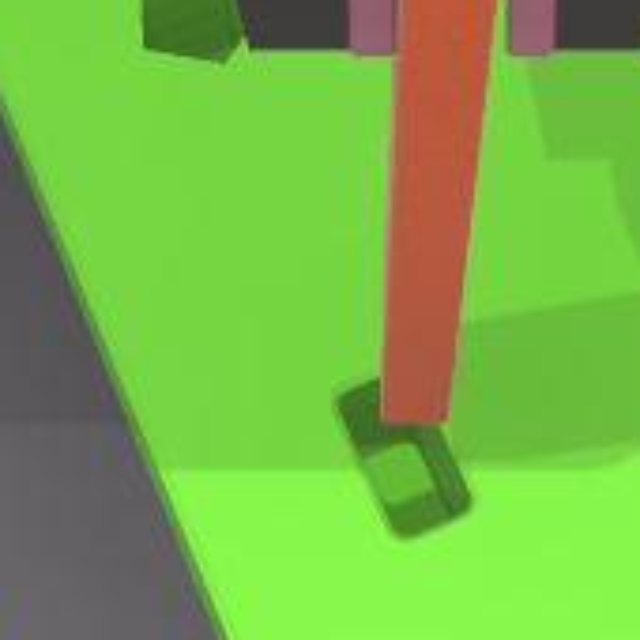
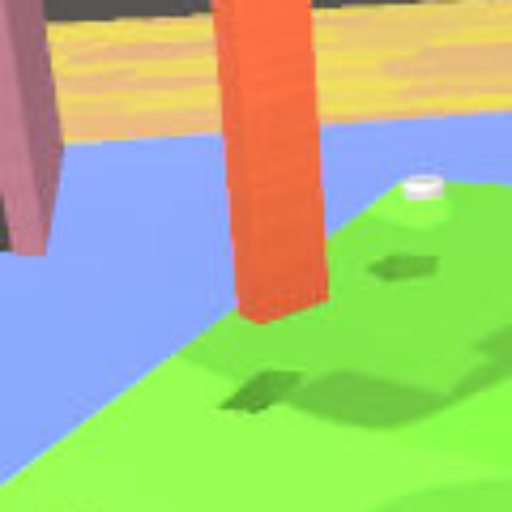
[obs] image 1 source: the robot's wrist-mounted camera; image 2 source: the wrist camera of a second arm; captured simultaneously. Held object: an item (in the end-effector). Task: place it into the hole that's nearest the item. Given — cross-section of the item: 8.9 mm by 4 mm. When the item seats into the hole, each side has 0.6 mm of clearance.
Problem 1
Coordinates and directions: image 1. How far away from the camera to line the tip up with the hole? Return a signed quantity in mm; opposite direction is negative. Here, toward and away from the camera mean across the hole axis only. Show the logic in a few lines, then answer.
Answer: Image 1: tip at (414, 354), hole at (404, 449)
Image 2: tip at (283, 308), hole at (262, 387)
Let g be the gap along the axis, d the offset away from image 1's camera, and s the offset to the right in image 1
s ≈ 0.9 mm
In image 1 it looks 5.5 mm out along the axis: 0.33 g + 0.95 d - 0.01 s = 5.5
In image 2 it looks 7.5 mm out along the axis: 0.91 g + 0.24 d - 0.33 s = 7.5
Solving: g = 7.7 mm, d = 3.1 mm
Answer: -3.1
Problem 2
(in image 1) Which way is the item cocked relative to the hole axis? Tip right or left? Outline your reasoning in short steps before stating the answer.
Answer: Tip at (414, 354)
30 mm back along its center line: (433, 116)
If it were straight, that would be at (406, 128)
The difference has a component of 27.6 px right
At about 20.74 px/mm, that's 27.6 / 20.74 = 1.3 mm
Its rear end leans asin(1.3 / 30) = 2° that way, so its tip points left
Answer: left
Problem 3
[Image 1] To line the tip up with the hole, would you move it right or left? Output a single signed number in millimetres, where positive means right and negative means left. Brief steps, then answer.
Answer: Tip at (414, 354), hole at (404, 449)
Gap along the axis ≈ 7.7 mm
Pushed straight in, it lands at (416, 399)
Its miss has a component of 14.5 px right
Scale that way ≈ 16.3 px/mm
Offset = 14.5 / 16.3 = 0.9 mm
Answer: -0.9
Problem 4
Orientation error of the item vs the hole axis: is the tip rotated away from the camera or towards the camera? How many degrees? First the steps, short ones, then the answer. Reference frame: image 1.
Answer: Tip at (414, 354)
30 mm back along its center line: (433, 116)
If it were straight, that would be at (406, 128)
The difference has a component of 11.3 px away from the camera
At about 18.57 px/mm, that's 11.3 / 18.57 = 0.6 mm
Its rear end leans asin(0.6 / 30) = 1° that way, so its tip points towards the camera
Answer: towards, 1°
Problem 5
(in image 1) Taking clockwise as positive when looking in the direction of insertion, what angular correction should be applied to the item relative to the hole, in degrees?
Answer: -24°
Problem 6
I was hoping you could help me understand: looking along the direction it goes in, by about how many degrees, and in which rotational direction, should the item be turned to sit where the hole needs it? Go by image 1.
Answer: 24° counterclockwise
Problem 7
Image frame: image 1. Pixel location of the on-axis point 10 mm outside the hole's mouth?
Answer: (401, 392)
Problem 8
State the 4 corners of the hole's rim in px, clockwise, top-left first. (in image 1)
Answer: (332, 394), (409, 361), (477, 505), (398, 540)
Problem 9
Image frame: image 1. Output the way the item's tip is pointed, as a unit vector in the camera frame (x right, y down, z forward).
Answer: [-0.04, 0.48, 0.88]
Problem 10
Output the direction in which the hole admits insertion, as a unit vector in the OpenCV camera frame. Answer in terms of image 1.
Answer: [0.00, 0.46, 0.89]
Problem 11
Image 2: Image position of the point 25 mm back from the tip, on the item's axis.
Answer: (266, 64)
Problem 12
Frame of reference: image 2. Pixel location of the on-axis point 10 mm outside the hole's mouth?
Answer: (250, 295)
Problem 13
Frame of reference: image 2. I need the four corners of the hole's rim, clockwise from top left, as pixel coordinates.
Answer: (214, 406), (264, 364), (308, 370), (260, 412)
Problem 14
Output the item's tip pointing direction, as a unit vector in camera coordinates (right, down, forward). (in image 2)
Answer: [0.05, 0.93, 0.37]
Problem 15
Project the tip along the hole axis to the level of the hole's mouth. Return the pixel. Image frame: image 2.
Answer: (292, 379)
